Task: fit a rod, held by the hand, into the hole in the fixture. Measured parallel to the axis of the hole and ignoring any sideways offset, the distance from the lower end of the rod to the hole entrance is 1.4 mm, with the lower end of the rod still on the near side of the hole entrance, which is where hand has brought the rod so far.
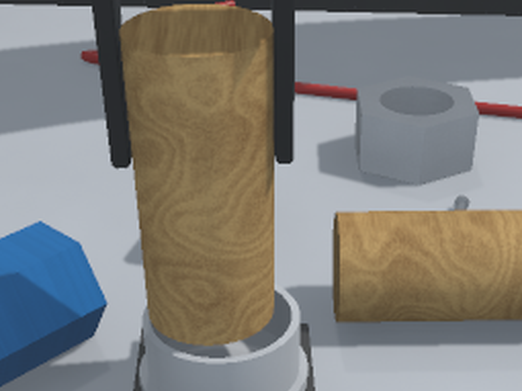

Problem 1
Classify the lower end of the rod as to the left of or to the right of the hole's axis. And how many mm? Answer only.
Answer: Left, 2 mm
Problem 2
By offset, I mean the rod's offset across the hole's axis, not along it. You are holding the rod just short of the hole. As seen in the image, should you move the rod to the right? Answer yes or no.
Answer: Yes
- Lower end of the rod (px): [211, 307]
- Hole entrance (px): [221, 315]
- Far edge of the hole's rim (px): [219, 277]
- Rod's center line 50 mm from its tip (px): [200, 98]
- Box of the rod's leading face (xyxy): [148, 273, 273, 345]
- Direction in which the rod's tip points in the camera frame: [0.00, 0.78, 0.63]
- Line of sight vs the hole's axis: 55.5 degrees
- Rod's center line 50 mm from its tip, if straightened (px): [199, 96]
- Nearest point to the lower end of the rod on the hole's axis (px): [221, 310]
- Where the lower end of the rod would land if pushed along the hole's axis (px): [211, 312]
